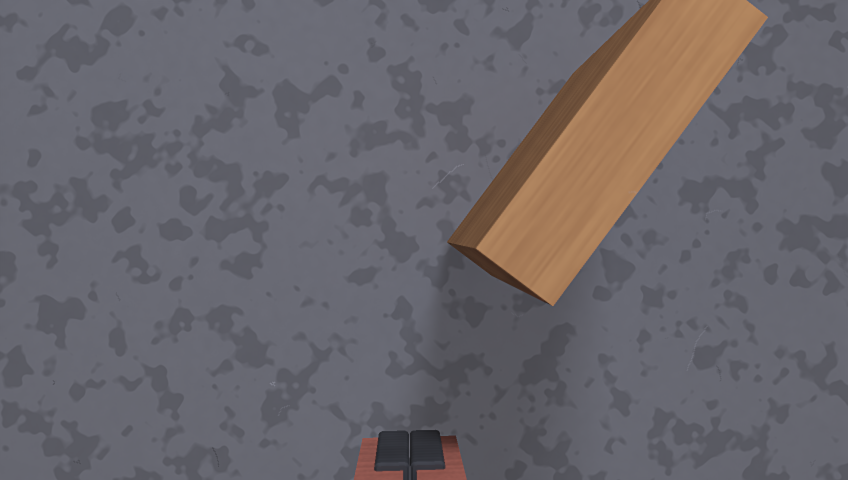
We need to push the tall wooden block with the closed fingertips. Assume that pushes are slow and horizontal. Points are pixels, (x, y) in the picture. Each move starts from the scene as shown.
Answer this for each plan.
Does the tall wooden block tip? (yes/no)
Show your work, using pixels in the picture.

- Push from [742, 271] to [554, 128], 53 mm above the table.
Center of mass: [565, 158]
The push is 53 mm up, and the edge of the base is 9 mm past the center of mass.
Tipping takes table friction over about 0.2, and most tables have more.
Answer: yes

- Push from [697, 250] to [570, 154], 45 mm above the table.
Center of mass: [565, 158]
The push is 45 mm up, and the edge of the base is 9 mm past the center of mass.
Tipping takes table friction over about 0.2, and most tables have more.
Answer: yes
